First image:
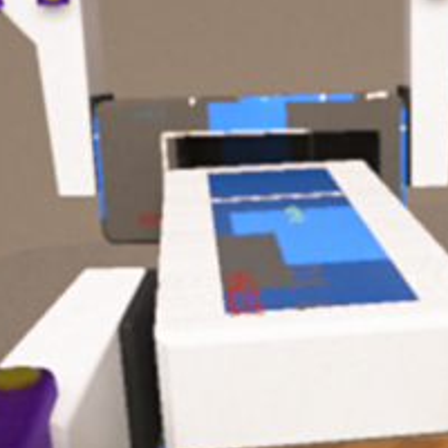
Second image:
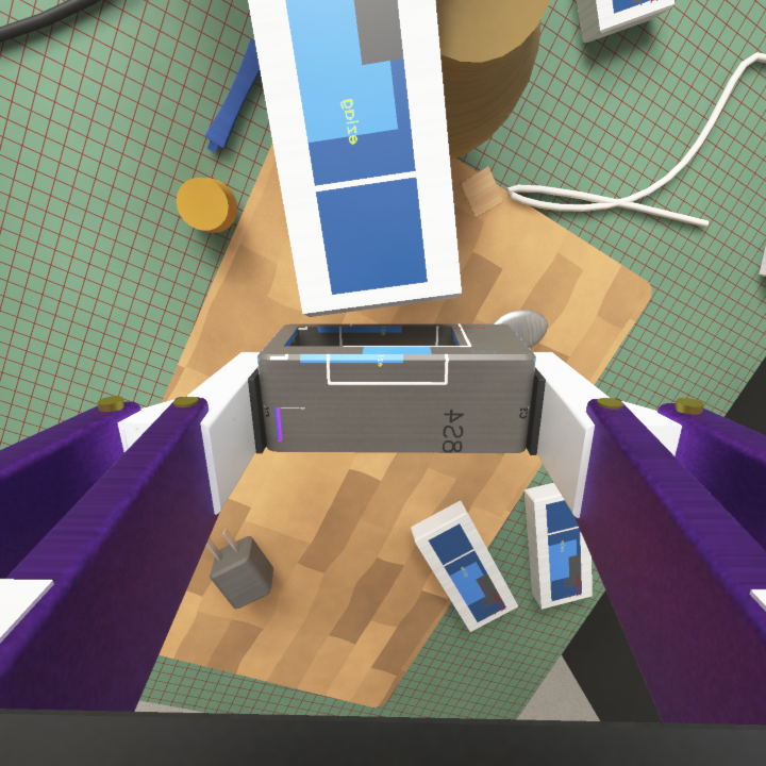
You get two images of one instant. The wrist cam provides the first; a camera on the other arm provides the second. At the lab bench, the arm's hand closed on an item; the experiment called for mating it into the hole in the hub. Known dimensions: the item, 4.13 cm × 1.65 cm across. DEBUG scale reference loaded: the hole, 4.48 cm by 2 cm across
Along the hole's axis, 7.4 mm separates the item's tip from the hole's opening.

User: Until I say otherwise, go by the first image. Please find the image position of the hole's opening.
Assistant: [279, 178]
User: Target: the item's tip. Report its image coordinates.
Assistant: [266, 203]
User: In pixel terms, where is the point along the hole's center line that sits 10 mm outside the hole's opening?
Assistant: [277, 183]
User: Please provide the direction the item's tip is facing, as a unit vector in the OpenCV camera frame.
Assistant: [-0.13, -0.35, 0.93]
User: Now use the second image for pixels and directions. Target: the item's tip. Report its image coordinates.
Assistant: [382, 305]
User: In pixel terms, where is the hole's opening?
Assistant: [373, 335]
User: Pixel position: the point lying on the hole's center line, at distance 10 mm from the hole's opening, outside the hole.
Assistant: [372, 299]
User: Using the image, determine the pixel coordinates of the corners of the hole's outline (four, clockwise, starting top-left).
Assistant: [298, 326], [451, 326], [460, 346], [283, 346]
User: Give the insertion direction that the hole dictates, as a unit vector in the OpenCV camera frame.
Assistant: [0.01, 0.93, 0.36]
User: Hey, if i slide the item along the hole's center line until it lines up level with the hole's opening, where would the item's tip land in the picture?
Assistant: [383, 331]
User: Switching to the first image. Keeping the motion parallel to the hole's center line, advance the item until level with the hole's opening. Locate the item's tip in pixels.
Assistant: [268, 199]
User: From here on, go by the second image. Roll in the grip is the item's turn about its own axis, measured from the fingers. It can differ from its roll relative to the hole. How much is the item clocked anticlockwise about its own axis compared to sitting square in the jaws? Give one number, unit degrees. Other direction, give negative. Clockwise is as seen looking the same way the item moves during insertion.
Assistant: 0
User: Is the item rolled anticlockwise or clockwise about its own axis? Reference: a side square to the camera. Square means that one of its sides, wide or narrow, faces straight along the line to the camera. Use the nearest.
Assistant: clockwise
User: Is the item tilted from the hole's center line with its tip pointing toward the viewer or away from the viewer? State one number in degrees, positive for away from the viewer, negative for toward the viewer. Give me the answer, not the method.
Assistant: -7
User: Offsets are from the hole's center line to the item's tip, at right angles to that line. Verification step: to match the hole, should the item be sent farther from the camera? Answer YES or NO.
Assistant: NO
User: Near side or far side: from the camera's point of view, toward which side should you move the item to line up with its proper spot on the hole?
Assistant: Near side
